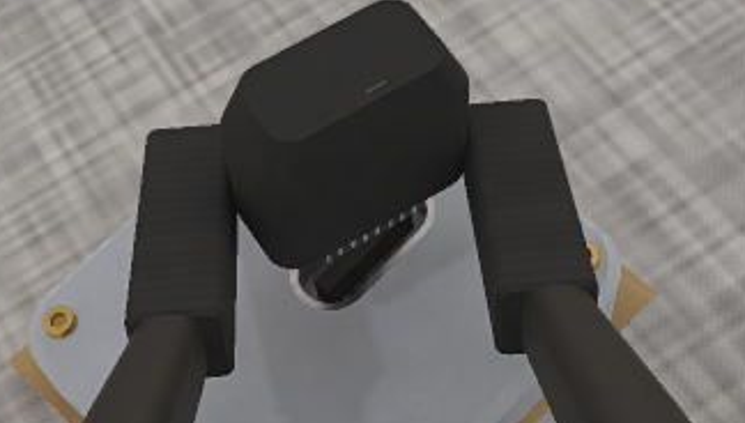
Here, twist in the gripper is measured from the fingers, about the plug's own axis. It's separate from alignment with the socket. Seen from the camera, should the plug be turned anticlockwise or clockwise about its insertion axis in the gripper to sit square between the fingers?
Clockwise

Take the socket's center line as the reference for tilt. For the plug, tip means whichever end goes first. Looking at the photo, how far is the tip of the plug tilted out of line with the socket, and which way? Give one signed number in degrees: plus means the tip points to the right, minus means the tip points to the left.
-3°

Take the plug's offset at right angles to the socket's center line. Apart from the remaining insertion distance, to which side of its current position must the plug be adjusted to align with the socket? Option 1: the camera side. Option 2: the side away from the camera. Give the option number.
2

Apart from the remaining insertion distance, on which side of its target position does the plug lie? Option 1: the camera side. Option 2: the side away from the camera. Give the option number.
1

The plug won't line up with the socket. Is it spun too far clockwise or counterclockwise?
It's spun 14° too far clockwise.

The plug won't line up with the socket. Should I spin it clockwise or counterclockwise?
Spin it 14° counterclockwise.

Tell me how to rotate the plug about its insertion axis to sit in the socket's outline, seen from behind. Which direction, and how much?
Counterclockwise, 14 degrees

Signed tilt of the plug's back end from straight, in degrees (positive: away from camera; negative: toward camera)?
+2°

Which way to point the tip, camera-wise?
Away from the camera.
